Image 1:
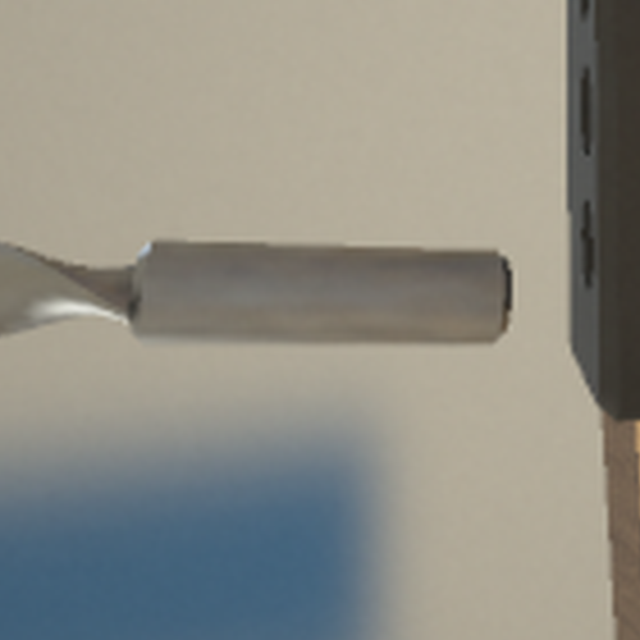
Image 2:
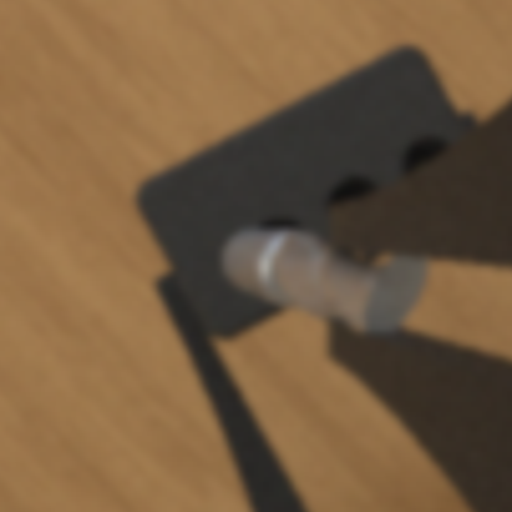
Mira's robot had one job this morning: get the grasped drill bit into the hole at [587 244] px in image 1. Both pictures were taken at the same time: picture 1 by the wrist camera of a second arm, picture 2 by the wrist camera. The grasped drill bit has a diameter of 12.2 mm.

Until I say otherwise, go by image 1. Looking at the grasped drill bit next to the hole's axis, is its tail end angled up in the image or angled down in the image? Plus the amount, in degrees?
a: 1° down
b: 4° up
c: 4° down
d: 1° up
b
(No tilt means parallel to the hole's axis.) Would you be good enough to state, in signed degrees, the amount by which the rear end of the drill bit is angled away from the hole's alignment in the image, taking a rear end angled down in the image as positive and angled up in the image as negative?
-4°
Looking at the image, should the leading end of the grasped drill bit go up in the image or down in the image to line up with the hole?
Up
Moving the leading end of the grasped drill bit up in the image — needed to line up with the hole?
Yes
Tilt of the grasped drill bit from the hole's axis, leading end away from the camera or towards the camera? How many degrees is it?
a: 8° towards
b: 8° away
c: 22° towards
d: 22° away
b
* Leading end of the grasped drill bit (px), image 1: (504, 297)
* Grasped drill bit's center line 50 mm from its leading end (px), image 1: (76, 291)
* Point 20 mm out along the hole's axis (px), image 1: (434, 251)
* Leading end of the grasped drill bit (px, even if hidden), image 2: (253, 260)
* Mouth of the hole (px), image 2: (280, 247)
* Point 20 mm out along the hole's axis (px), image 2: (286, 243)
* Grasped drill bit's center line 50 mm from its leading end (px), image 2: (307, 272)
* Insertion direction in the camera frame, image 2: [-0.12, 0.05, 0.99]
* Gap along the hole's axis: 11.0 mm
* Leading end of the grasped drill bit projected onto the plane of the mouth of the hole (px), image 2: (251, 261)
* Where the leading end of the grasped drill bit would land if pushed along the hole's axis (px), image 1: (587, 292)
